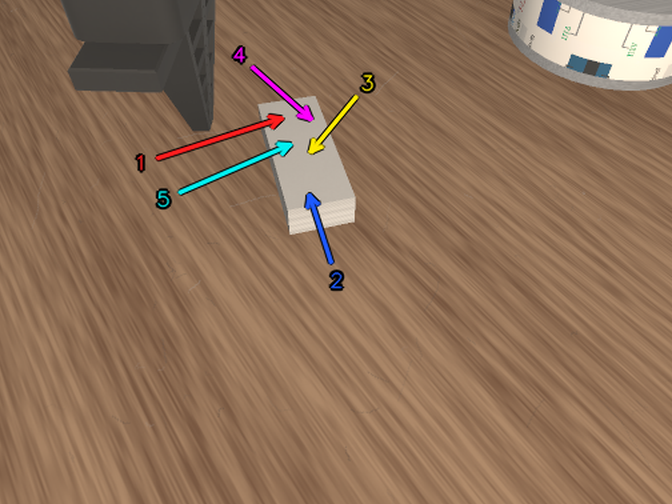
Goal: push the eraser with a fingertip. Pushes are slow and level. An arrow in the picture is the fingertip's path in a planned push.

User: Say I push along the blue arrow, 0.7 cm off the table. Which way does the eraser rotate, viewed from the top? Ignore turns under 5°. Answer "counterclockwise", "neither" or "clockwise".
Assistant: neither
